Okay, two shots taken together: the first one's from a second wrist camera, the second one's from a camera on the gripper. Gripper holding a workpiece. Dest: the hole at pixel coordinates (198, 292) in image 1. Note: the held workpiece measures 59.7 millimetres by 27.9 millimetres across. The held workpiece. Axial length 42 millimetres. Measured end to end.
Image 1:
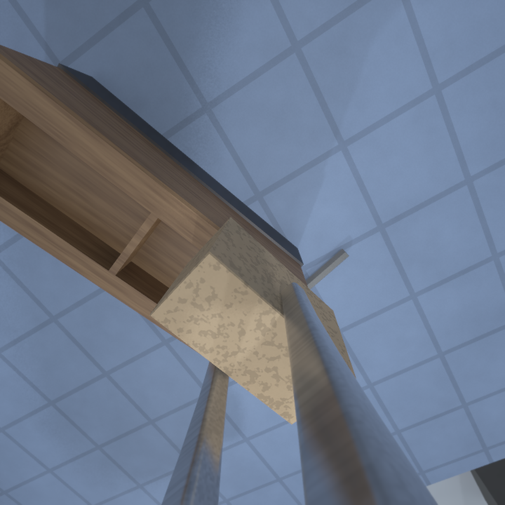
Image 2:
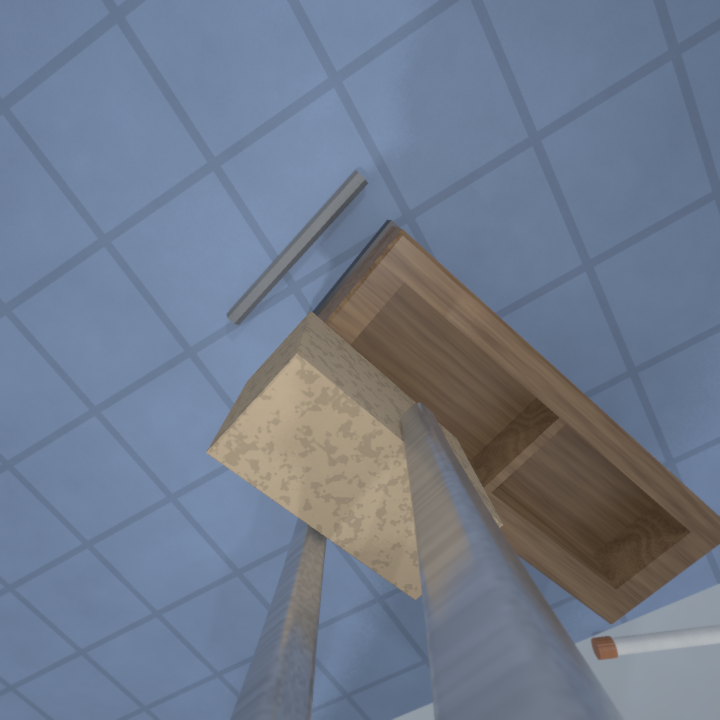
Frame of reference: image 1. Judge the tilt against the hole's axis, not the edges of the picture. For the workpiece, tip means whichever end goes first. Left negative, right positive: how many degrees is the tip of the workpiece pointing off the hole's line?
3°
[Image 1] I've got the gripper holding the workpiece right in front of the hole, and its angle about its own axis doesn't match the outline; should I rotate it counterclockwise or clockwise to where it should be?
Rotate it 3° counterclockwise.
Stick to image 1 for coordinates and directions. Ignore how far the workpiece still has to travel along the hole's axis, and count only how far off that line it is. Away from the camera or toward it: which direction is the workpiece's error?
Toward the camera.
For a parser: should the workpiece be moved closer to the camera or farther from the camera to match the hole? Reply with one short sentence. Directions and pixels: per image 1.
It should be moved farther from the camera.
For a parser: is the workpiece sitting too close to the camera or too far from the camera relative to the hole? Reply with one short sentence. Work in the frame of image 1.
It is too close to the camera.
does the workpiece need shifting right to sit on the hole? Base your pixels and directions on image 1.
no
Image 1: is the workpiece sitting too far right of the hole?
yes
